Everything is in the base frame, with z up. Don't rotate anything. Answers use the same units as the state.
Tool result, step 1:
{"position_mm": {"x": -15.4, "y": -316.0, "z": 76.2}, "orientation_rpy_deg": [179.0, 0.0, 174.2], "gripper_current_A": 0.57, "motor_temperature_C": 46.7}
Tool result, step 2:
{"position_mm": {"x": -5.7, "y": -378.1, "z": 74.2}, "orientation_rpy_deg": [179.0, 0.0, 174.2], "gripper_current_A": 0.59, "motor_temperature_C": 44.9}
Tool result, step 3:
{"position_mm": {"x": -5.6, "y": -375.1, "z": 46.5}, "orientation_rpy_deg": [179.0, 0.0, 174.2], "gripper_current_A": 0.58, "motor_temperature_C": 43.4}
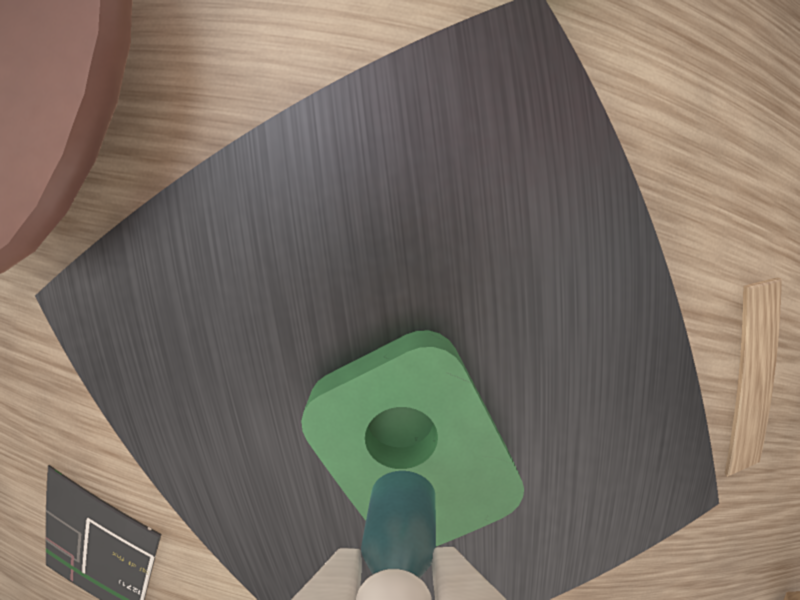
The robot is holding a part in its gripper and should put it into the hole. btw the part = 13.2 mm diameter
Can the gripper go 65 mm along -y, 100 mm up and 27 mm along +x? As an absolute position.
{"x": 21.4, "y": -440.1, "z": 146.5}
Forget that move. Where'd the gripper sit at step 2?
{"x": -5.7, "y": -378.1, "z": 74.2}
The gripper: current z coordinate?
46.5
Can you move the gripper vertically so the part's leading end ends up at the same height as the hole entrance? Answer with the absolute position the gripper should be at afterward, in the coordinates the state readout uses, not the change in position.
{"x": -5.6, "y": -375.1, "z": 34.1}
